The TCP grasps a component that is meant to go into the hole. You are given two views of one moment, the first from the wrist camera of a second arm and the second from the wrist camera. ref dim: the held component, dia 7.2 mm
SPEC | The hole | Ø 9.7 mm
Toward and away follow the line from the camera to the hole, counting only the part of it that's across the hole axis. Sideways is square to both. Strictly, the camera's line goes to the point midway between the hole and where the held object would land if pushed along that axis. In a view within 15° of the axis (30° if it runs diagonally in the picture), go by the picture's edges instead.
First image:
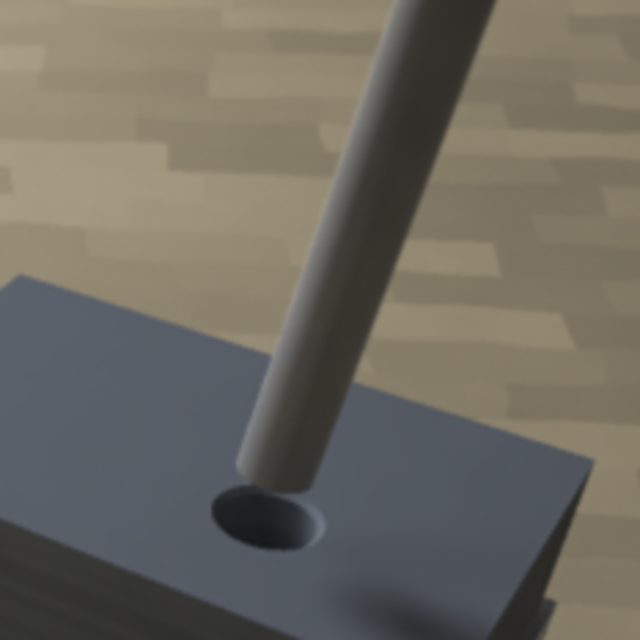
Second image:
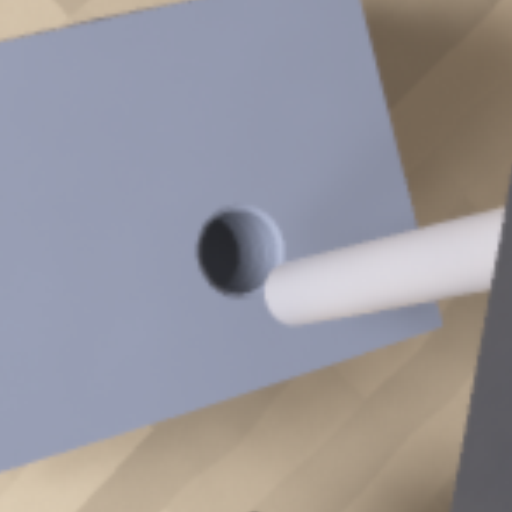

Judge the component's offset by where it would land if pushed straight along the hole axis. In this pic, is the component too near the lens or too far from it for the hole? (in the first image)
Too near

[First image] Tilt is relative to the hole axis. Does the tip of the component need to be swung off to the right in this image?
Yes.

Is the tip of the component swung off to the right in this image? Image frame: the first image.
No.

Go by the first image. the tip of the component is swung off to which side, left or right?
left

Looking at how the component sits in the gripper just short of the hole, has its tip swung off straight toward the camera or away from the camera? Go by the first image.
Its tip has swung 3° toward the camera.

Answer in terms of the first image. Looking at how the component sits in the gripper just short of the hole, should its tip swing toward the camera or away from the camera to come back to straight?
Its tip should swing 3° away from the camera.

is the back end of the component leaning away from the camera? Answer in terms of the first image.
yes
